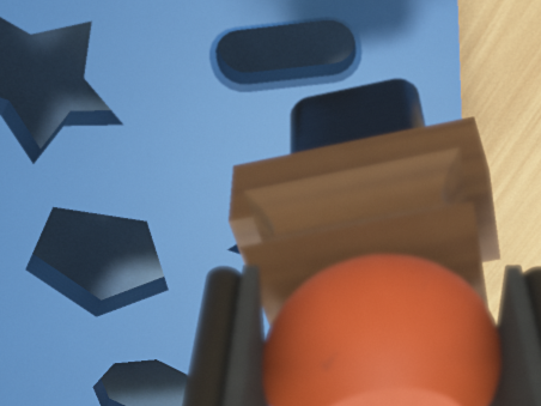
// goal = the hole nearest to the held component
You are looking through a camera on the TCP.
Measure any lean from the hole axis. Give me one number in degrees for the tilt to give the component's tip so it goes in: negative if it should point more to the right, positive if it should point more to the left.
-2°
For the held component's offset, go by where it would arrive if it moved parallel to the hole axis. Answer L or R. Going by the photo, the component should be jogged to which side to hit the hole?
L
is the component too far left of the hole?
no
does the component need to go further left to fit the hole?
yes
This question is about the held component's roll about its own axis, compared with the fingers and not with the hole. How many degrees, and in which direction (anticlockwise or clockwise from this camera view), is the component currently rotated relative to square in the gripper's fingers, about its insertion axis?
12°, anticlockwise
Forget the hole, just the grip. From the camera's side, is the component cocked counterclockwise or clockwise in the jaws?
counterclockwise
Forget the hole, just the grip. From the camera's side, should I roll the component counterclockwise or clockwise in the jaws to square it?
clockwise
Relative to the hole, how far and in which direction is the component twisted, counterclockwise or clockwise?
It's twisted 6° counterclockwise.
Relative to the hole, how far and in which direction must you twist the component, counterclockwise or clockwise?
Twist it 6° clockwise.
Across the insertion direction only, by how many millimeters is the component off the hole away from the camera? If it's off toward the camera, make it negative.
+3 mm
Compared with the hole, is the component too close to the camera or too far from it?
Too far
